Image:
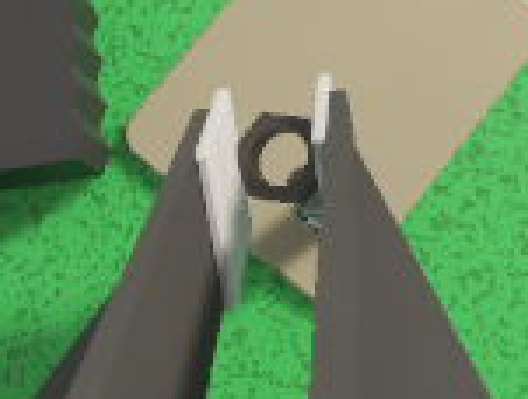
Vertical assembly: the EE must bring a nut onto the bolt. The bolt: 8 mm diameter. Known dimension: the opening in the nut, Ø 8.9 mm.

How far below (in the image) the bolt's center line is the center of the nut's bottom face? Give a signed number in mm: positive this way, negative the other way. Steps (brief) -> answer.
Leading end at (287, 161), bolt at (309, 188)
Gap along the axis ≈ 1.5 mm
Pushed straight on, it lands at (289, 163)
Its miss has a component of 25.8 px toward the top of the picture
Scale that way ≈ 6.36 px/mm
Offset = 25.8 / 6.36 = 4.1 mm
=> -4.1
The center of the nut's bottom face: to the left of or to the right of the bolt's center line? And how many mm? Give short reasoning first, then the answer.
Leading end at (287, 161), bolt at (309, 188)
Gap along the axis ≈ 1.5 mm
Pushed straight on, it lands at (289, 163)
Its miss has a component of 20.6 px to the left
Scale that way ≈ 6.36 px/mm
Offset = 20.6 / 6.36 = 3.2 mm
=> 3.2 mm left
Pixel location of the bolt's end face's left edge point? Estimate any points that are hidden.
(284, 188)
